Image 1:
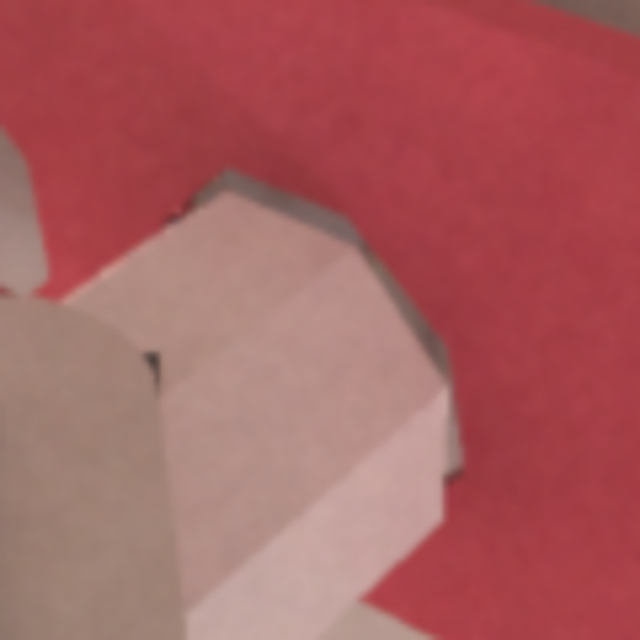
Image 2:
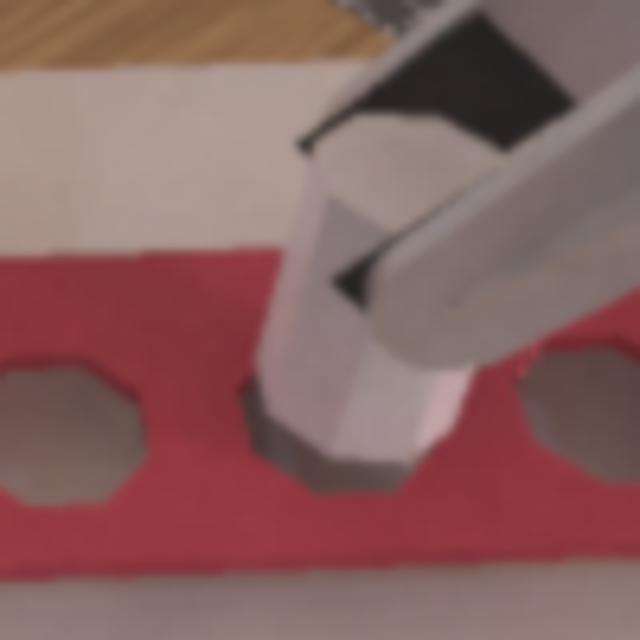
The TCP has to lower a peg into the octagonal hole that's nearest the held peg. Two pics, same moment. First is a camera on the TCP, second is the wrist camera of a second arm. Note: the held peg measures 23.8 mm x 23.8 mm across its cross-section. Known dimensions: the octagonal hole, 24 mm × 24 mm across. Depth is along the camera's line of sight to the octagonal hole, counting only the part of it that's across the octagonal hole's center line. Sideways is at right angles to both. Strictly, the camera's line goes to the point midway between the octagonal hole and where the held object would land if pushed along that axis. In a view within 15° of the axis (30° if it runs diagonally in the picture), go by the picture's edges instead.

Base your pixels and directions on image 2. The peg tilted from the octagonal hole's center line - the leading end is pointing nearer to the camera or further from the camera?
nearer
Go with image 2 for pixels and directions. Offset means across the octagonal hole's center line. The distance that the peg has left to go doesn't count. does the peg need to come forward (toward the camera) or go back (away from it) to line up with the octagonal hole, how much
forward, 1.5 mm
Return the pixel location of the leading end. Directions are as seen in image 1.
[286, 379]
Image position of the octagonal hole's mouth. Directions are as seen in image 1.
[307, 344]
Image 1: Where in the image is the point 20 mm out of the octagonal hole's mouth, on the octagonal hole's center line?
[96, 526]
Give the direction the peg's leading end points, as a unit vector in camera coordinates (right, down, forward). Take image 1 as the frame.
[0.63, -0.28, 0.73]
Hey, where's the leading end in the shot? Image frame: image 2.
[352, 392]
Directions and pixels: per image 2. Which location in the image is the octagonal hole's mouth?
[334, 416]
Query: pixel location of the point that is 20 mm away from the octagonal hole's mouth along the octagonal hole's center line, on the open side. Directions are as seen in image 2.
[362, 318]
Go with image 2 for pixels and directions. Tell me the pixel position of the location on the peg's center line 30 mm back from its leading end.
[409, 214]
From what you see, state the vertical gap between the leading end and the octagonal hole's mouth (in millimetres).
4.1 mm
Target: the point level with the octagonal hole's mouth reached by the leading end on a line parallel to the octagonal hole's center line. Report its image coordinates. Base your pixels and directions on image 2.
[346, 411]
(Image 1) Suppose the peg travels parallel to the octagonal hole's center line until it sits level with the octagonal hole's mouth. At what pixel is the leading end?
[327, 344]
